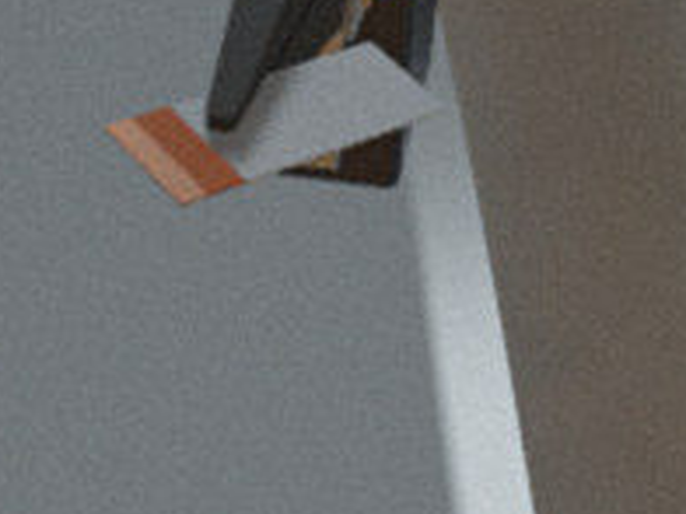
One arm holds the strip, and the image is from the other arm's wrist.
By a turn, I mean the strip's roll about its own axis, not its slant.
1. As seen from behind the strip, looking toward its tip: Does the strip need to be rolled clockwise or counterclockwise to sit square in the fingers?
clockwise

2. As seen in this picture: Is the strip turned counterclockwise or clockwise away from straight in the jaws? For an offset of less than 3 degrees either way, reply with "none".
clockwise

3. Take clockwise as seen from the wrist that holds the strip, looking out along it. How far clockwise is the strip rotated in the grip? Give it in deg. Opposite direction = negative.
-12

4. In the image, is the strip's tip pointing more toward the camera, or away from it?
toward
